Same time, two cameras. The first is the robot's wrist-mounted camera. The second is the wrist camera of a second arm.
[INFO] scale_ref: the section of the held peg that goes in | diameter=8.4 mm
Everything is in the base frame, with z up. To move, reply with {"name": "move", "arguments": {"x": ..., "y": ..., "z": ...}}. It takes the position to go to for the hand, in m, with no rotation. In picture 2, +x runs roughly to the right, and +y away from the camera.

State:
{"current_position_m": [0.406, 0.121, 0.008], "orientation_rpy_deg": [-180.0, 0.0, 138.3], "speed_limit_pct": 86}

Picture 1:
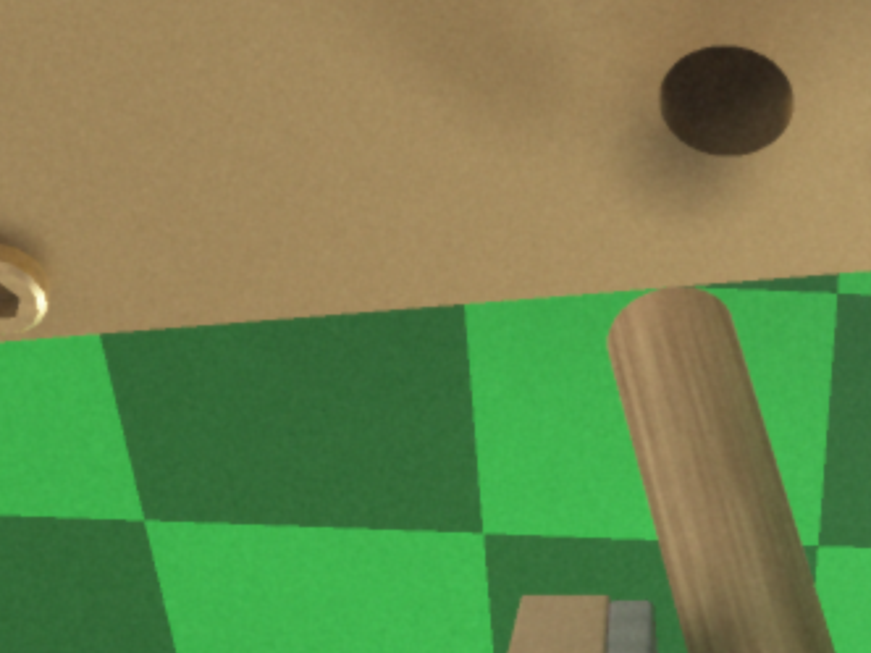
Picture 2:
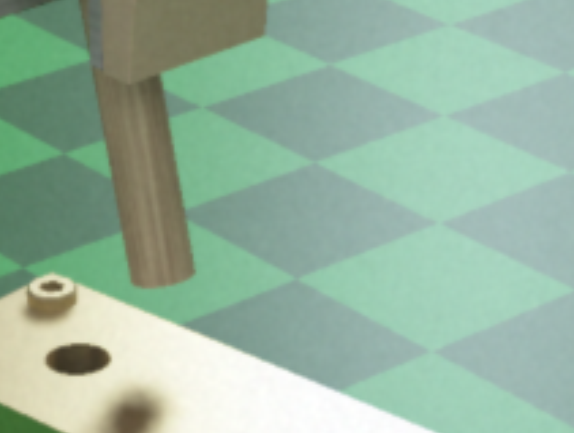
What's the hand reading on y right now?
0.121
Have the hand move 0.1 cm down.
{"name": "move", "arguments": {"x": 0.406, "y": 0.121, "z": 0.007}}
